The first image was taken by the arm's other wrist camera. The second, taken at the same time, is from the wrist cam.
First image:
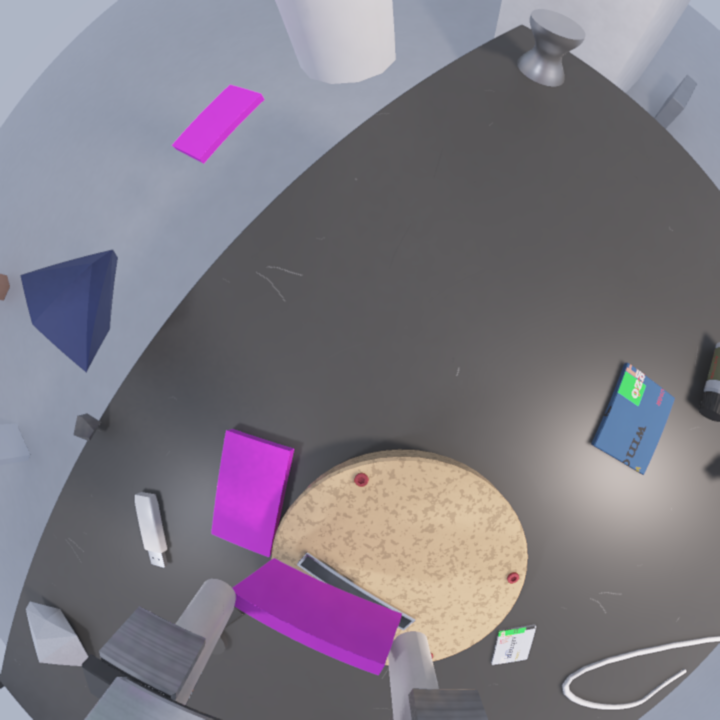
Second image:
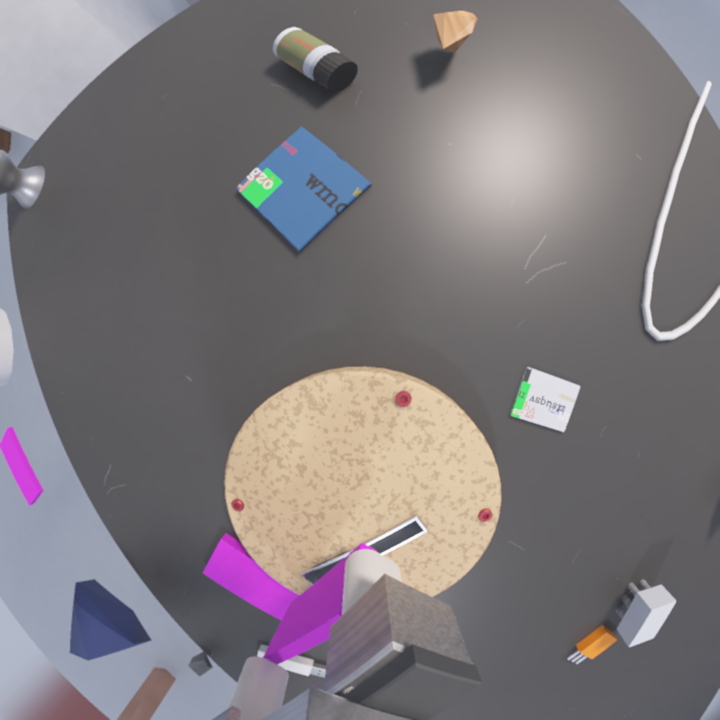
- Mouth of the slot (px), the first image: (357, 595)
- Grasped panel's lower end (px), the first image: (333, 592)
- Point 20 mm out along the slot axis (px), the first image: (351, 619)
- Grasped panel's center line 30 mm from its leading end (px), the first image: (307, 626)
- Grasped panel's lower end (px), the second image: (328, 580)
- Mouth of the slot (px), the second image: (360, 556)
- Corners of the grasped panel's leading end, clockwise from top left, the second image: (290, 602), (362, 541), (376, 550), (302, 609)
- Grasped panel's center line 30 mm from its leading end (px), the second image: (307, 631)
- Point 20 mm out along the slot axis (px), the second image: (356, 583)
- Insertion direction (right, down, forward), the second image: [0.09, -0.09, 0.99]
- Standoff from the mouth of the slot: 14.2 mm
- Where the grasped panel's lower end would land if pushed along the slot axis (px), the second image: (333, 562)
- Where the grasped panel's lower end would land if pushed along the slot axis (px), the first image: (338, 577)
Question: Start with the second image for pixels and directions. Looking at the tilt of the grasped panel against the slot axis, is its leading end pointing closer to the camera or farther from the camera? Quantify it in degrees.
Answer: Closer, 7.9 degrees
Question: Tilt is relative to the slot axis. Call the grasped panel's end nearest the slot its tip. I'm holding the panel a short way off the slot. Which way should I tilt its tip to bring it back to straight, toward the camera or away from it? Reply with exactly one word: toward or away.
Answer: away
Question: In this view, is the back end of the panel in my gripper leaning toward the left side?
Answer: Yes
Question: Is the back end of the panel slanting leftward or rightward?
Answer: It slants leftward.
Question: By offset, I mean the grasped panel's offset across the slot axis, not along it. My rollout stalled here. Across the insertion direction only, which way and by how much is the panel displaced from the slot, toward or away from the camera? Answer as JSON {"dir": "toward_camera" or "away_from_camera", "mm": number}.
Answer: {"dir": "away_from_camera", "mm": 7.3}
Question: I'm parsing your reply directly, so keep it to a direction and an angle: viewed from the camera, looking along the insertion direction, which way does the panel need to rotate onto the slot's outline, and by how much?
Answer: clockwise 18.8°
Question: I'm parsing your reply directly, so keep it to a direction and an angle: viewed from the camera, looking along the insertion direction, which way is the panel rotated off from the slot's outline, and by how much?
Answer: counterclockwise 18.8°
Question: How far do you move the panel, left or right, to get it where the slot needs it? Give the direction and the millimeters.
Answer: 12.3 mm right
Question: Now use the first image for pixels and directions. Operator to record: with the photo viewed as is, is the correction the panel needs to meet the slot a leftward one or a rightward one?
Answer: Rightward
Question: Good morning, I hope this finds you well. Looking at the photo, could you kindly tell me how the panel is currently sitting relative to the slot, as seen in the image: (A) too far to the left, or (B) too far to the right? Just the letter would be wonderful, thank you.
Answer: A
